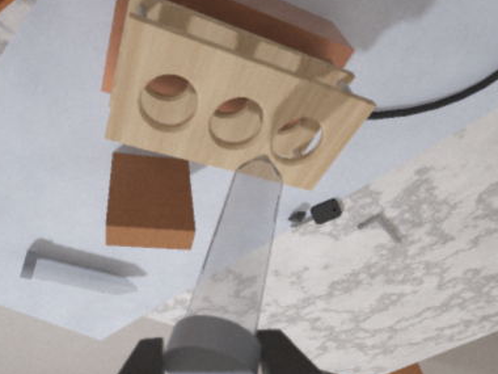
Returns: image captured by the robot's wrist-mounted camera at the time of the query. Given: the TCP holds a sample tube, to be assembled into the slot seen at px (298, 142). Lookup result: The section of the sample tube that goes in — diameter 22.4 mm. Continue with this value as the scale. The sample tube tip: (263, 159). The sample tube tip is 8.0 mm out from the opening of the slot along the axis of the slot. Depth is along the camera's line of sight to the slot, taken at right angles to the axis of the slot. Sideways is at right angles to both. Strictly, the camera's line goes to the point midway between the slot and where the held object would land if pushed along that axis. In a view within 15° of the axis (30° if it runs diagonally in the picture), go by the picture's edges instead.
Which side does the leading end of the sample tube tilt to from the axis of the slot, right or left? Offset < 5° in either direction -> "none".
right
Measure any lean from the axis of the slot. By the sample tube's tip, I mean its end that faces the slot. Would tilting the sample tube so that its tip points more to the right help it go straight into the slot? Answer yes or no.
no
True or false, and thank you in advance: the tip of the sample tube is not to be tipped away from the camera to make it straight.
True
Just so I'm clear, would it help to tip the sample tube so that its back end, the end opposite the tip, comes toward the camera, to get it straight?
No
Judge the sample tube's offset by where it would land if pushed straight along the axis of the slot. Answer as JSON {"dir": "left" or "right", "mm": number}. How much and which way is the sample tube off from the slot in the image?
{"dir": "left", "mm": 17.8}
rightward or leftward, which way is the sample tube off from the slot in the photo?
leftward
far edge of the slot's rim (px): (304, 161)
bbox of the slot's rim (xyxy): [273, 119, 324, 163]
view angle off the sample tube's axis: 31°
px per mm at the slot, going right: 2.2
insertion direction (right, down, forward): [-0.08, -0.78, 0.62]
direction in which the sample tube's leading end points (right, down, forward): [0.25, -0.70, 0.67]
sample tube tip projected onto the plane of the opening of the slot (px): (260, 149)
